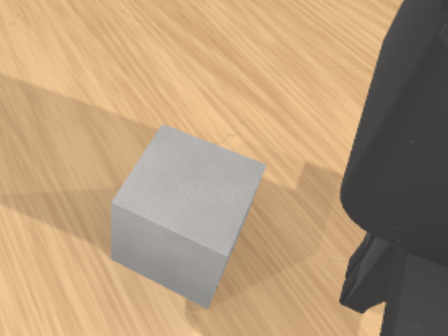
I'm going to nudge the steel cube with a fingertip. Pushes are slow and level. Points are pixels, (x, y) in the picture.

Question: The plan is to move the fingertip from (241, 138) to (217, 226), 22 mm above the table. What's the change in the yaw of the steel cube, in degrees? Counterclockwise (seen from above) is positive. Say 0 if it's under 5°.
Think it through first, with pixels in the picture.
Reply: In the picture, it goes mostly down.
The center of mass is at (184, 214).
The push's line passes right of the center of mass.
Pushing down, right of the center of mass, turns it clockwise.
Answer: -39
